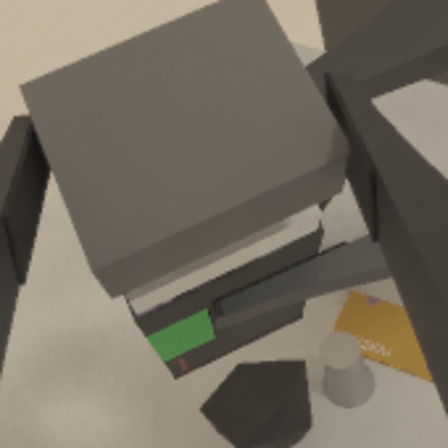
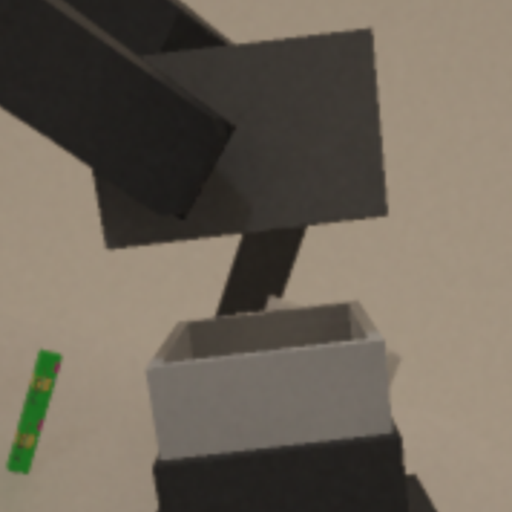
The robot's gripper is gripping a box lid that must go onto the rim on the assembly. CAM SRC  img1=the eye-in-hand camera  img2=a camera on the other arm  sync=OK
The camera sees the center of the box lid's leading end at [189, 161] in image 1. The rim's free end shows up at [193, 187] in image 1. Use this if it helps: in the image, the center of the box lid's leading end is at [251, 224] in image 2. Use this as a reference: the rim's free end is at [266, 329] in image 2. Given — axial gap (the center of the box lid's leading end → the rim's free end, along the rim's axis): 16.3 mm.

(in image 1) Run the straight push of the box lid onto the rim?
Yes. It's lined up and straight, so push it straight on.
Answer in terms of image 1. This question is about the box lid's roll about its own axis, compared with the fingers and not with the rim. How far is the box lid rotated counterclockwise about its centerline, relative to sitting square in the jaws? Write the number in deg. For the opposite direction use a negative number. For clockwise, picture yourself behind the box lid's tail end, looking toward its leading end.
18
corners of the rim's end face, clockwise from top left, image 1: [72, 163], [251, 84], [321, 212], [129, 302]
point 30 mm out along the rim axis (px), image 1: [183, 135]
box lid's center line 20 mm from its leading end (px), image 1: [181, 122]
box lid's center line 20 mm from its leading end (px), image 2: [234, 85]
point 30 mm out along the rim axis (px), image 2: [241, 130]
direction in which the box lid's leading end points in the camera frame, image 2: [0.12, 0.95, 0.29]
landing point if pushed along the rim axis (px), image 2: [265, 329]
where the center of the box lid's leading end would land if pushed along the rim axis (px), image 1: [194, 187]
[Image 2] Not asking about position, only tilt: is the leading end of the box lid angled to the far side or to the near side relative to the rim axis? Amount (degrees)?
0 degrees
